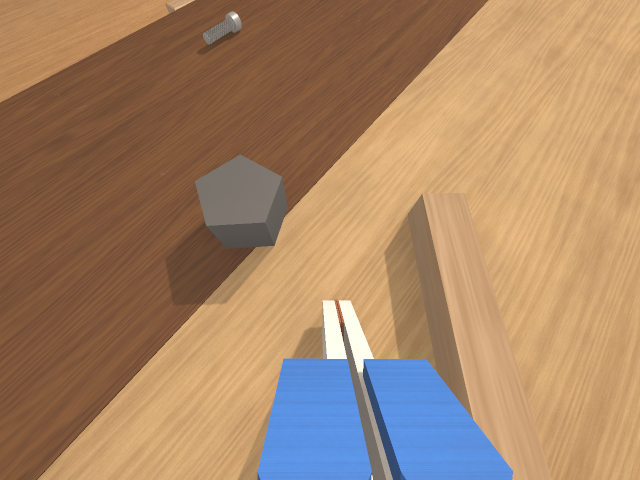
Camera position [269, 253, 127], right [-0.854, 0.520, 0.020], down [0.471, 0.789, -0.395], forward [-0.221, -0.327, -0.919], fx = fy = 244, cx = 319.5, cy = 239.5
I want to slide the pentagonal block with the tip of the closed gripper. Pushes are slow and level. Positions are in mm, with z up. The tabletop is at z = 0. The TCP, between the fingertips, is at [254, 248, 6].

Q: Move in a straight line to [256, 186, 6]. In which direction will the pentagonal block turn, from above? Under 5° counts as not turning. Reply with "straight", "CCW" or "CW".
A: CCW
